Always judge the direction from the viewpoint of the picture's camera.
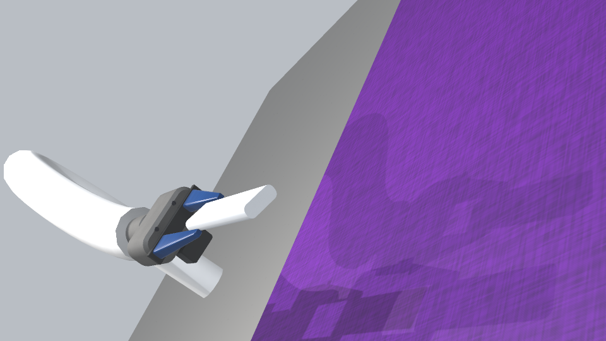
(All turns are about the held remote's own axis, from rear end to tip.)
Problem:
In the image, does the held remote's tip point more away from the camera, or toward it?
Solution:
Toward
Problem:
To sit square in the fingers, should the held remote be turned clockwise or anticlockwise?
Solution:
Anticlockwise
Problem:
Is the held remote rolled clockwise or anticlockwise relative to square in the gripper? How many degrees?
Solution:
Clockwise, 15 degrees
